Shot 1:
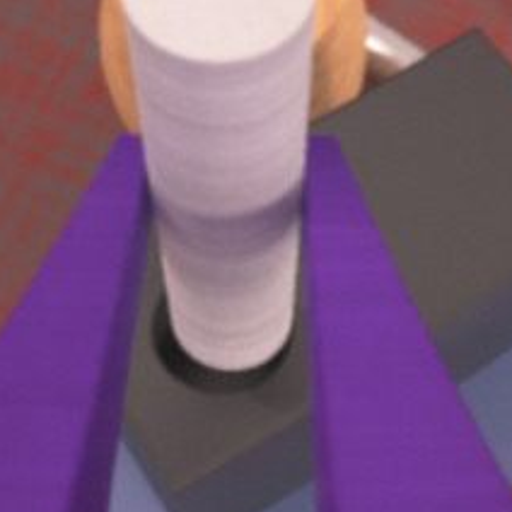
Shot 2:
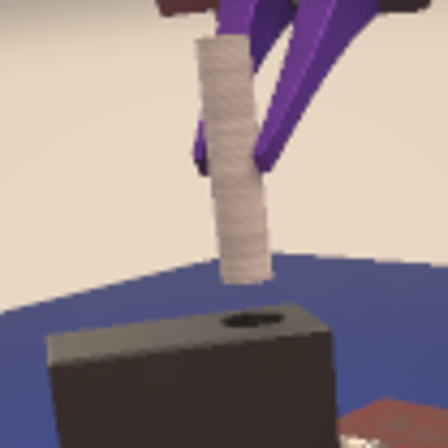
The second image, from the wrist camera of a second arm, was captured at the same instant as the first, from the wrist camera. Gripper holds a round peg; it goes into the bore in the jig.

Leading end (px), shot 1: [231, 314]
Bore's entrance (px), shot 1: [221, 325]
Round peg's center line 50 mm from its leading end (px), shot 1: [223, 95]
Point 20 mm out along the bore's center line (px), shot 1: [215, 268]
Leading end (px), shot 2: [247, 278]
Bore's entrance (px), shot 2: [253, 319]
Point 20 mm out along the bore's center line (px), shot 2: [246, 246]
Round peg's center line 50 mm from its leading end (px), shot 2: [227, 95]
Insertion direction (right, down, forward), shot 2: [0.09, 0.95, 0.29]
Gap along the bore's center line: 10.9 mm
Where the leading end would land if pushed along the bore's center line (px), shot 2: [250, 317]
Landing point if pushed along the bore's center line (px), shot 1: [233, 342]
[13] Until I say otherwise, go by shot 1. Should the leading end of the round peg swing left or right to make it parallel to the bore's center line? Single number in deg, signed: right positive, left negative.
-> +1
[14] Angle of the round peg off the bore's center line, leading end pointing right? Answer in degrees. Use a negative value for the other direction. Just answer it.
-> -1
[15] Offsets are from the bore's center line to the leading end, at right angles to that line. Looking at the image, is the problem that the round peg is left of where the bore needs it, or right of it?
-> It's right of it.
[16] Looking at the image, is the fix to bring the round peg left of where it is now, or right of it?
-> The fix is to bring it left.
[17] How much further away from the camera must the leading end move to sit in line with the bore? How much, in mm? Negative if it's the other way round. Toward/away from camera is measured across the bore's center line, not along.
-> +2.4
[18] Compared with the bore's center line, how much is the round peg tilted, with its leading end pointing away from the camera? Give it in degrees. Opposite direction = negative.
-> -1
